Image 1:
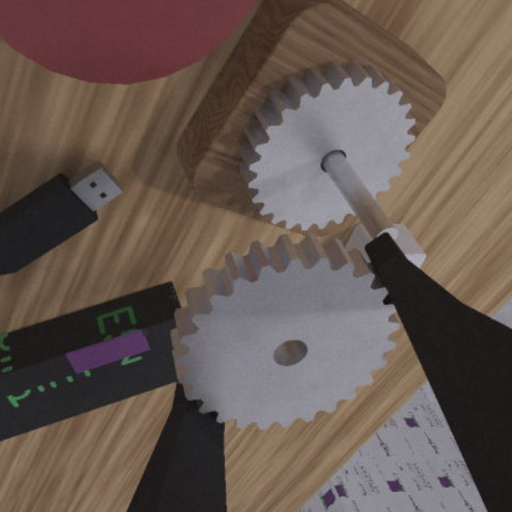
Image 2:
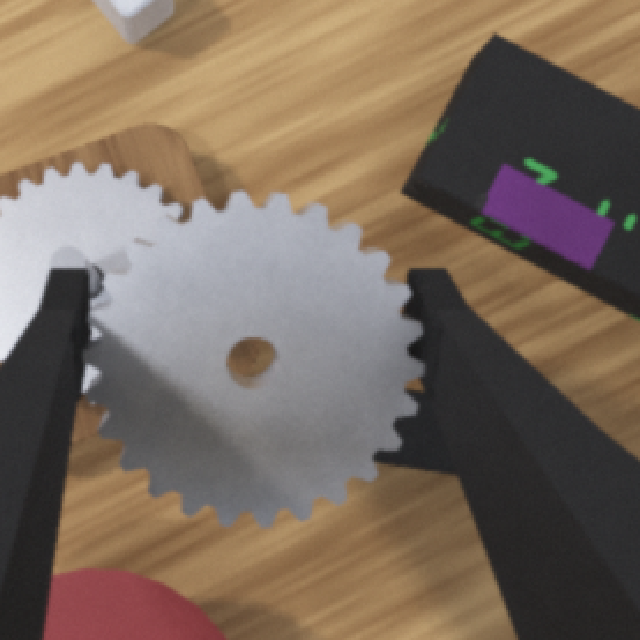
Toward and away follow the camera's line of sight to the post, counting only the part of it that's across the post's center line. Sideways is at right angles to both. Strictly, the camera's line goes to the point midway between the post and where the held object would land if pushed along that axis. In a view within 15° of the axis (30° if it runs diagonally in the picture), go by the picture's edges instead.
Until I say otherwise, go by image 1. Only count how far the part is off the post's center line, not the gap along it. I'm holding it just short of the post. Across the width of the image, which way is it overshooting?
To the left.
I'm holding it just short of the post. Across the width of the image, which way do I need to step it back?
To the right.
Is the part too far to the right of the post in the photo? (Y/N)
N
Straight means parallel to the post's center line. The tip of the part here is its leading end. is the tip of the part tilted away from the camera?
yes
